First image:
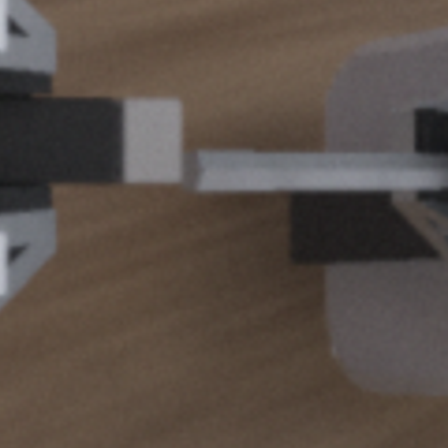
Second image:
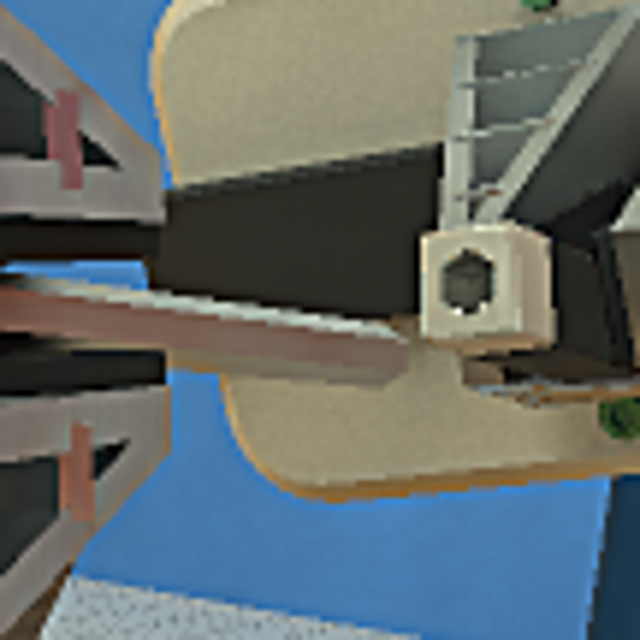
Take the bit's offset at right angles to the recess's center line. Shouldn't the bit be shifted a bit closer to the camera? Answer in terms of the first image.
Yes
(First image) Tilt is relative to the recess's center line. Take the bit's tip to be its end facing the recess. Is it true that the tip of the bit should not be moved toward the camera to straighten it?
Yes
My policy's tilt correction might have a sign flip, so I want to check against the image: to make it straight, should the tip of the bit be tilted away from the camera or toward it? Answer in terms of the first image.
The tip should be tilted away from the camera.
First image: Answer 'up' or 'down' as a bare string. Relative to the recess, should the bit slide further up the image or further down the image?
up
